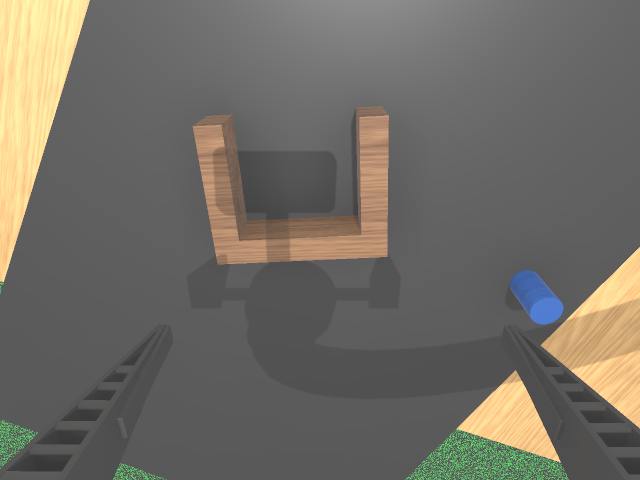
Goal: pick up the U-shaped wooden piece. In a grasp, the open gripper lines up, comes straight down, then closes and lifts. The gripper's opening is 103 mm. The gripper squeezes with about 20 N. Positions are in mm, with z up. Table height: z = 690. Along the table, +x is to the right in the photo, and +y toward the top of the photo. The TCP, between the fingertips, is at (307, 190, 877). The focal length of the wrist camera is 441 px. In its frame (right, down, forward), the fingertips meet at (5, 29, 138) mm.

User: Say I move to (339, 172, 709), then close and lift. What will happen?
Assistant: It's held firmly, and lifts cleanly.

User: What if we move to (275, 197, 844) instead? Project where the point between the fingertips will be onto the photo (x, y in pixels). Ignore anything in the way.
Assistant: (248, 261)

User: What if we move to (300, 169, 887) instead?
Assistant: (315, 407)
